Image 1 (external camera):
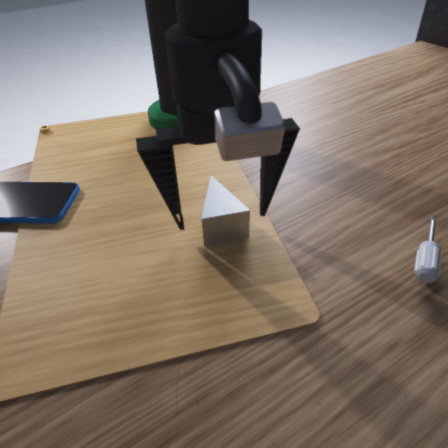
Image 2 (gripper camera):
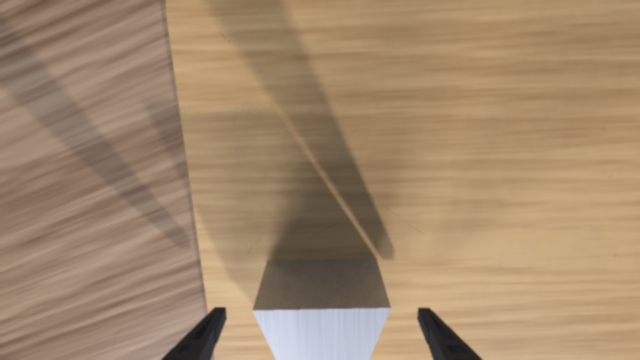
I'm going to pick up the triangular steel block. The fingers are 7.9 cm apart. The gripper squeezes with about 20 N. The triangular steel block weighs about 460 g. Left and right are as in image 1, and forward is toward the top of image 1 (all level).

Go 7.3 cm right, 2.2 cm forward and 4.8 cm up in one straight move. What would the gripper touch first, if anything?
The triangular steel block
